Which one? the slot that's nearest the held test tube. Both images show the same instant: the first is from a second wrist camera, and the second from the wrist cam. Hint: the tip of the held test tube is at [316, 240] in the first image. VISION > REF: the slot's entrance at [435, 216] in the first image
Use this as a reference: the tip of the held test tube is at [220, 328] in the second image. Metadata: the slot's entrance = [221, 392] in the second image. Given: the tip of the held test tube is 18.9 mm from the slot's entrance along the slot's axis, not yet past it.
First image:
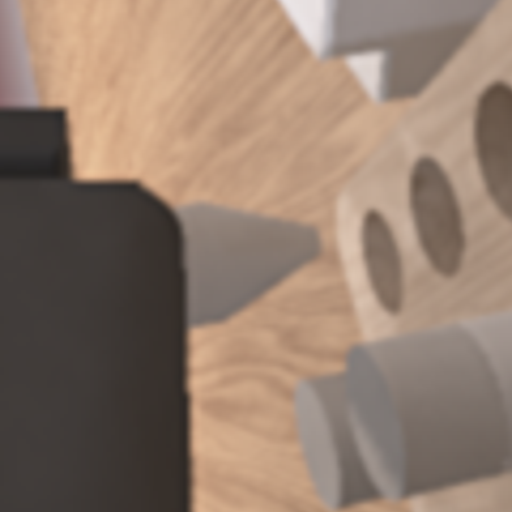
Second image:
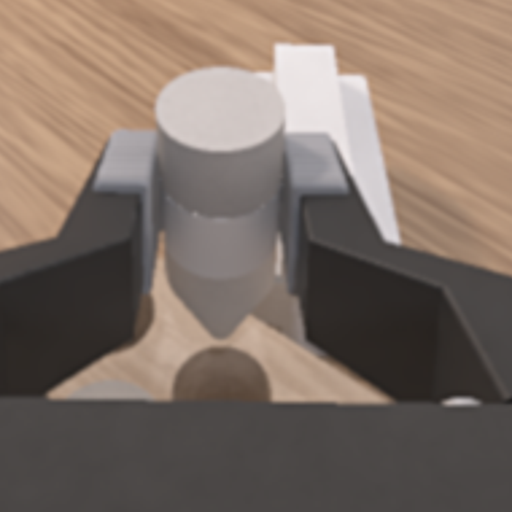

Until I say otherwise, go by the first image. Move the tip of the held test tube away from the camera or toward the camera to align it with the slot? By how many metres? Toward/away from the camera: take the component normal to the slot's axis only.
0.000 m
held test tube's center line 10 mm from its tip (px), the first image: [252, 253]
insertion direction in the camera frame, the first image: [0.97, -0.17, 0.18]
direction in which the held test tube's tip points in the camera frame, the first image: [0.97, -0.17, 0.18]
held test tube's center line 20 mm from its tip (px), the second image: [220, 249]
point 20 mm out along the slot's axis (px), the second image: [222, 325]
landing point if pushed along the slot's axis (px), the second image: [220, 391]
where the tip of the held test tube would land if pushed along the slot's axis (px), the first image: [434, 217]
